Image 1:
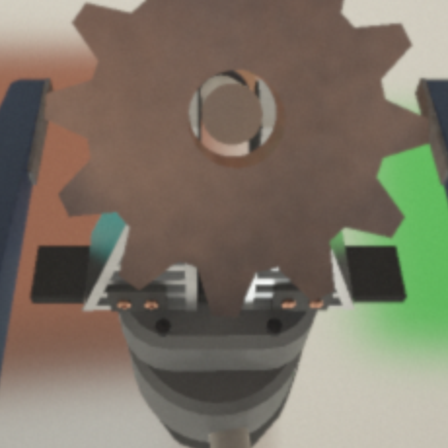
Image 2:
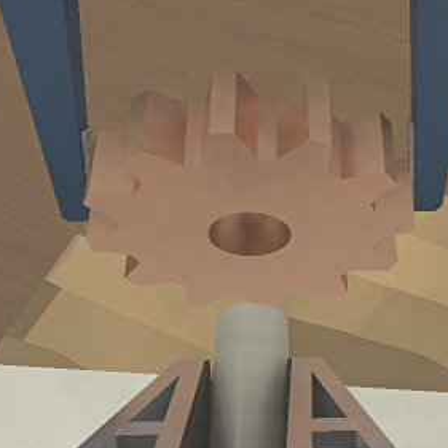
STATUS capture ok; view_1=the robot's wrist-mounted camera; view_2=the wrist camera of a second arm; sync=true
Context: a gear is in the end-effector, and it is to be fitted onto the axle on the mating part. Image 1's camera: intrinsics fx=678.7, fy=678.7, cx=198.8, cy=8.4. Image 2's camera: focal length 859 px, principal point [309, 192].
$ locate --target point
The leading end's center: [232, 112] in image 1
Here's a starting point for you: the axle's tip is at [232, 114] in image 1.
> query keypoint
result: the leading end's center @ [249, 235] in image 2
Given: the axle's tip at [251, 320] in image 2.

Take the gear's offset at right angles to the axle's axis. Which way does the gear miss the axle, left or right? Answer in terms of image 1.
left

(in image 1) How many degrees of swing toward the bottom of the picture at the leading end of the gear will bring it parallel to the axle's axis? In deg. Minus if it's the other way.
-0.3

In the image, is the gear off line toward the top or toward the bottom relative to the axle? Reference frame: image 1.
Toward the top

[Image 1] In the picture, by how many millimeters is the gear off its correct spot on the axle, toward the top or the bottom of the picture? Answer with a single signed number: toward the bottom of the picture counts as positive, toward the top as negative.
-1.8 mm
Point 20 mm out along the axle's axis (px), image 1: [238, 124]
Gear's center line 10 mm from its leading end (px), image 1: [235, 117]
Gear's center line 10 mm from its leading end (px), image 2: [250, 189]
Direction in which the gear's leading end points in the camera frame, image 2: [0.02, 0.82, -0.57]
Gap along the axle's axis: 17.7 mm
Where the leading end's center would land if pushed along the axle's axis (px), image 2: [247, 325]
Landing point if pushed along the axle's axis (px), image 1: [227, 105]
